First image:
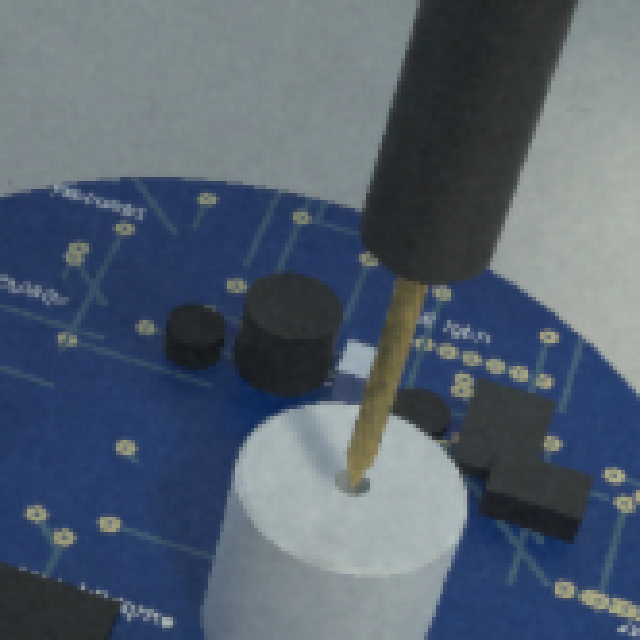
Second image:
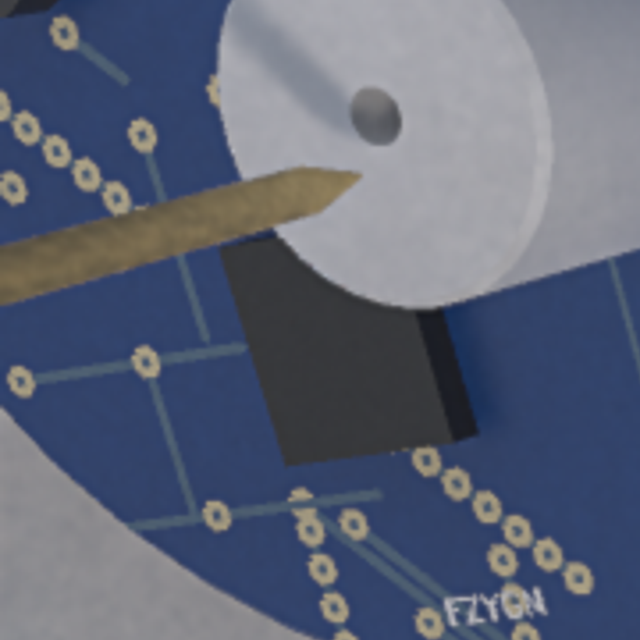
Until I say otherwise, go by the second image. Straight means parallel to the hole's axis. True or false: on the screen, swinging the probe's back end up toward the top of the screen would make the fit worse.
False
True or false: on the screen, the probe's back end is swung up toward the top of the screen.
False
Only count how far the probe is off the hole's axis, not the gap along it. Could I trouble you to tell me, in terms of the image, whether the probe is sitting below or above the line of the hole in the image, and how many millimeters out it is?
Below, 2.1 mm
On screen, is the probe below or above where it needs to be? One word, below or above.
below
